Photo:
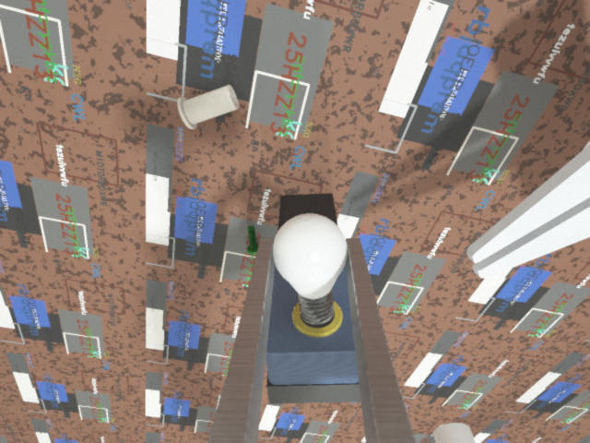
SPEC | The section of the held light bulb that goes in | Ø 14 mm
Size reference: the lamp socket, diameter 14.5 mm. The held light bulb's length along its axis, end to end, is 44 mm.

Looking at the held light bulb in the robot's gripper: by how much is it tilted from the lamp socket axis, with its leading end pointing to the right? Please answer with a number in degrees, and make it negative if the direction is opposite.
4
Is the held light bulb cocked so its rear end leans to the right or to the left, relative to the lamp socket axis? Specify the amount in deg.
4° left
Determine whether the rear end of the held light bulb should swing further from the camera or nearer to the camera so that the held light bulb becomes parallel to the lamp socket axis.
nearer
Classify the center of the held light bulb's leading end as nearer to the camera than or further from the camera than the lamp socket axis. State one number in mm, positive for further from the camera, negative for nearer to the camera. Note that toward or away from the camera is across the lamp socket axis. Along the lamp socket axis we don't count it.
-1
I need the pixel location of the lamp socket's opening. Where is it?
[317, 313]
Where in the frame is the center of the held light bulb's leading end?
[317, 312]
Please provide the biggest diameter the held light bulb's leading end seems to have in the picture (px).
33
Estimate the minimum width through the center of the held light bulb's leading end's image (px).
23
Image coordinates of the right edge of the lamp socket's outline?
[334, 313]
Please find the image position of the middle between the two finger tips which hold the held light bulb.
[309, 247]
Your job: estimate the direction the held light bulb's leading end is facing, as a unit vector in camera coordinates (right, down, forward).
[0.12, 0.87, 0.48]
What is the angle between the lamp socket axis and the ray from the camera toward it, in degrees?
40
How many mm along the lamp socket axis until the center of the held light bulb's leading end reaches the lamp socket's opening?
2 mm
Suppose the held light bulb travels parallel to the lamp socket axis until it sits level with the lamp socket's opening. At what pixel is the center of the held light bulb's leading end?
[317, 316]
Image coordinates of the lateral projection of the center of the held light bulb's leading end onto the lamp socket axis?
[317, 310]
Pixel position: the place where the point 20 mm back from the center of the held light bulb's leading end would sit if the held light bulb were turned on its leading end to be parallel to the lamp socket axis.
[316, 277]
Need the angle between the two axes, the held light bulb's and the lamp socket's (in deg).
7
